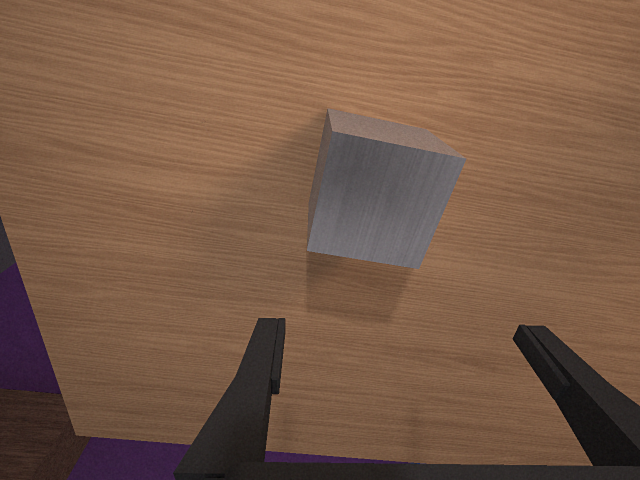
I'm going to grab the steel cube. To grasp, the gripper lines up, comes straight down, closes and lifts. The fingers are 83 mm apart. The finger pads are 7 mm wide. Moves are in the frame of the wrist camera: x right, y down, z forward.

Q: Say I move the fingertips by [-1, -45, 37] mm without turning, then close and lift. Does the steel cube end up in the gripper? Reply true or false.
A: false
